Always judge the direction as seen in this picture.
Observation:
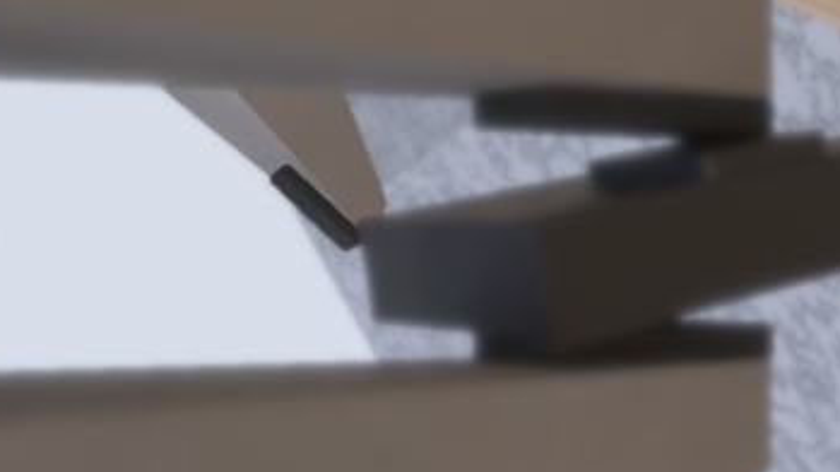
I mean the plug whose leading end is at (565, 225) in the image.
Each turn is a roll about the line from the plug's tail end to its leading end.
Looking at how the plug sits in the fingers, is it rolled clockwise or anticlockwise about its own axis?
anticlockwise
